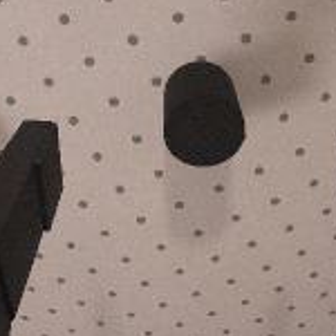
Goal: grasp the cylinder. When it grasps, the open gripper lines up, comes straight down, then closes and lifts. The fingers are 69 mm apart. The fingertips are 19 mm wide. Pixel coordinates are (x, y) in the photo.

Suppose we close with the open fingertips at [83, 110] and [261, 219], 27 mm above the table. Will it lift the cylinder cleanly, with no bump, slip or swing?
No
